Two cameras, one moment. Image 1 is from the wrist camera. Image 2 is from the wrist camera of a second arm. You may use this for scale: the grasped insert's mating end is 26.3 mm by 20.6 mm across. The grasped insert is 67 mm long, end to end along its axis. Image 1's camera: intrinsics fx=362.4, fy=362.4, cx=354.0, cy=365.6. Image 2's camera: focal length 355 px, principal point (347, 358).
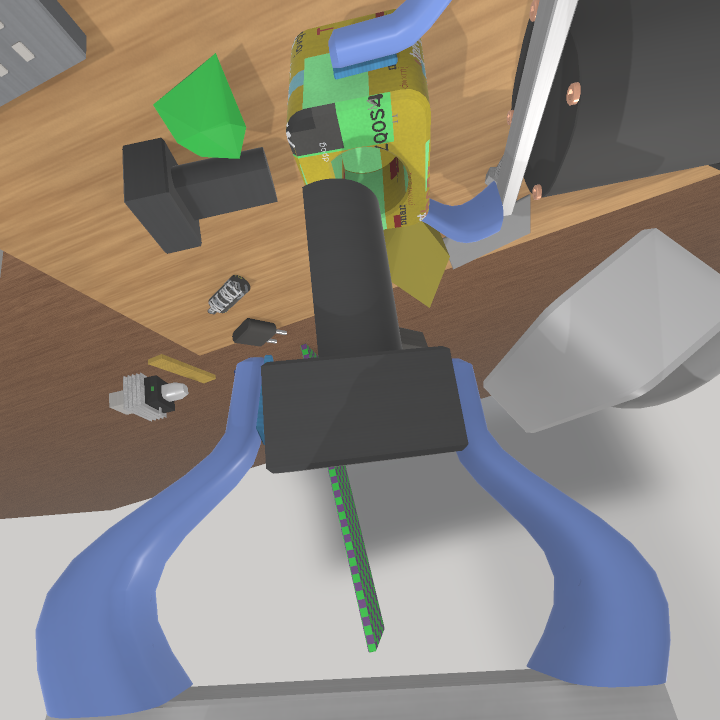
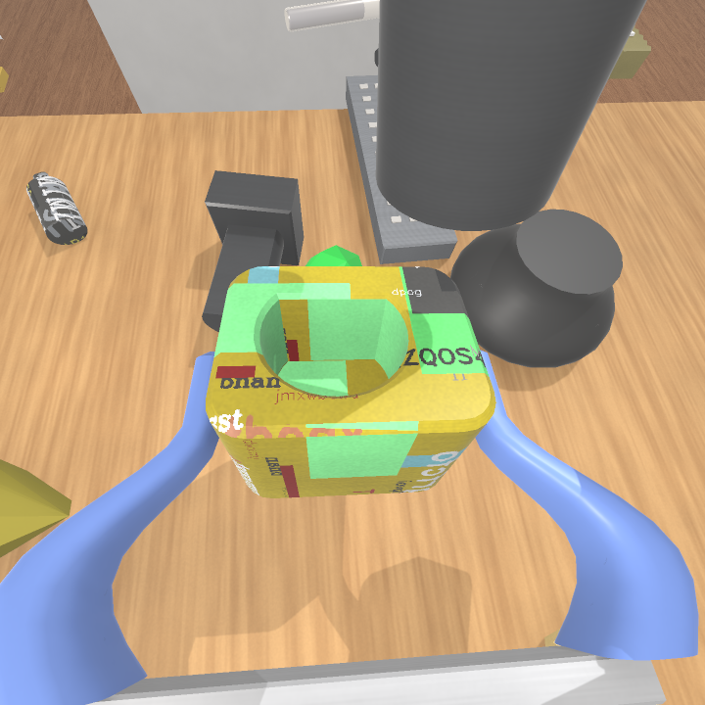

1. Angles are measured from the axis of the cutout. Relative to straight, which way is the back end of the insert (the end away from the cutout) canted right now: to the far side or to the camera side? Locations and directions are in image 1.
Far side

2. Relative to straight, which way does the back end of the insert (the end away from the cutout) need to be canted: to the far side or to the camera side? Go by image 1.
Camera side

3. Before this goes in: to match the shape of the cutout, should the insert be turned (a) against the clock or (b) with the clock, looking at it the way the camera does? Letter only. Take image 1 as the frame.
a

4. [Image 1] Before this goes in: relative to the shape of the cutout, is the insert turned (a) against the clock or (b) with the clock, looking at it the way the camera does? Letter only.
b

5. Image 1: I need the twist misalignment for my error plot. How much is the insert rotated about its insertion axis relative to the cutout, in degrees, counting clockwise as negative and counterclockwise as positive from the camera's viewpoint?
-14°

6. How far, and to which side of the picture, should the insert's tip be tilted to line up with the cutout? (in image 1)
6° to the right

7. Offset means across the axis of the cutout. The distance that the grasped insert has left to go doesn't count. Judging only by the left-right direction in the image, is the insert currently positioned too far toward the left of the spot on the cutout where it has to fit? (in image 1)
Yes

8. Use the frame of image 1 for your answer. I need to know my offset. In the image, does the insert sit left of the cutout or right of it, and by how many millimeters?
Left of it, 10 mm

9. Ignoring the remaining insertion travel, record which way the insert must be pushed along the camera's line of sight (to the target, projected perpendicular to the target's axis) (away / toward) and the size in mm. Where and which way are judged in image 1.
Away, 17 mm
